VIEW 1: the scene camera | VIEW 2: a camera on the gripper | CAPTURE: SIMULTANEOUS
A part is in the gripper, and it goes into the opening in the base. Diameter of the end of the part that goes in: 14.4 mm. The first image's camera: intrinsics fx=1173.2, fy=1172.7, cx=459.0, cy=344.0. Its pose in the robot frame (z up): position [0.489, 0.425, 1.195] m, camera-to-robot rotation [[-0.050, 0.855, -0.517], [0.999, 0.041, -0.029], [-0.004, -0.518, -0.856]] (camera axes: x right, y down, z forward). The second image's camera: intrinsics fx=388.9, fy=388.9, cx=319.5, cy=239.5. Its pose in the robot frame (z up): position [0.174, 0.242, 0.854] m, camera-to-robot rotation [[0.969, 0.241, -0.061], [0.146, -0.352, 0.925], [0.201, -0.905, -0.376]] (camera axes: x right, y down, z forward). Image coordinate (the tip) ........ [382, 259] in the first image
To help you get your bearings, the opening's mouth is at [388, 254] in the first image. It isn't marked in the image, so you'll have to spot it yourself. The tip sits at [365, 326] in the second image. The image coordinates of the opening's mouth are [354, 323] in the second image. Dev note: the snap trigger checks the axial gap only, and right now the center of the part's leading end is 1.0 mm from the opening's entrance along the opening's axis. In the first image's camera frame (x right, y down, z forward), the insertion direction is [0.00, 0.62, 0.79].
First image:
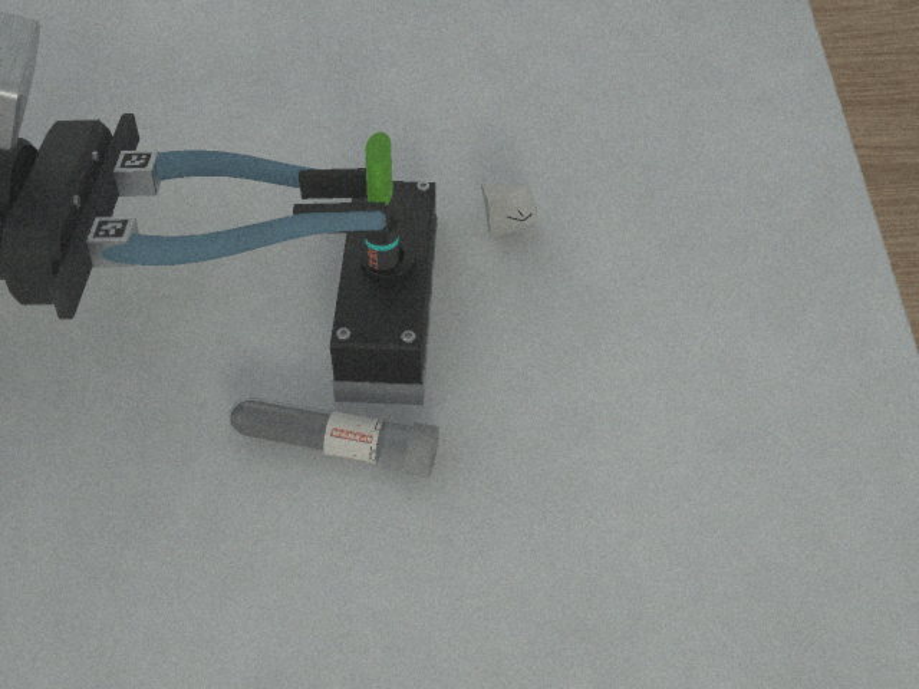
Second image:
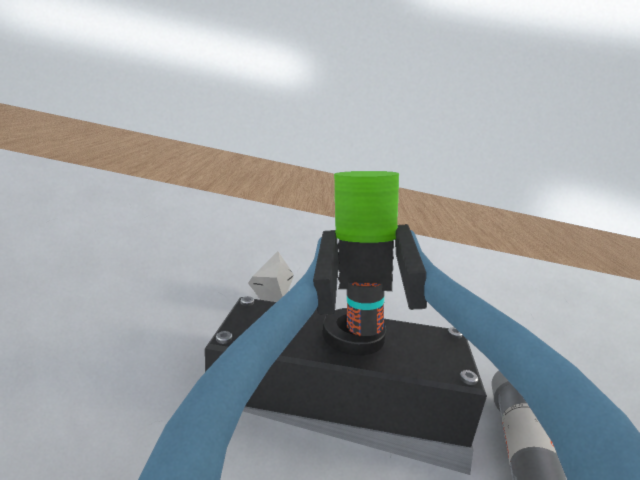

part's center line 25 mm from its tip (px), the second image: [365, 268]
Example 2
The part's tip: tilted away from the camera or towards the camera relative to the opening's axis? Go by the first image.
towards
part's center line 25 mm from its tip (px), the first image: [380, 215]
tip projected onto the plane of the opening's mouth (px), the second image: [364, 328]
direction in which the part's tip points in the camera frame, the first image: [-0.02, 0.71, 0.71]
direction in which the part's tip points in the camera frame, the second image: [0.03, 0.94, 0.34]
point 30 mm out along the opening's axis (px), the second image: [364, 255]
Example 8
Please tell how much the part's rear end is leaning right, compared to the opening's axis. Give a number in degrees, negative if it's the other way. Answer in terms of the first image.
+1
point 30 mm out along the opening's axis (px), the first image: [384, 207]
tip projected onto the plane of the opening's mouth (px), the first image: [382, 261]
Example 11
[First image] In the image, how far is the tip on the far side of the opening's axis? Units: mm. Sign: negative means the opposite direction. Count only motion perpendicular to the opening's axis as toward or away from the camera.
-4
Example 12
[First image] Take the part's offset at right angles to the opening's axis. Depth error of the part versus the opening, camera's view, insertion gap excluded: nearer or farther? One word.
nearer
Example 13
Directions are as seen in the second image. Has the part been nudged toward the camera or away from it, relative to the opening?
Toward it
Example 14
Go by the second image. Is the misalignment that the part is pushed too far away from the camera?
No
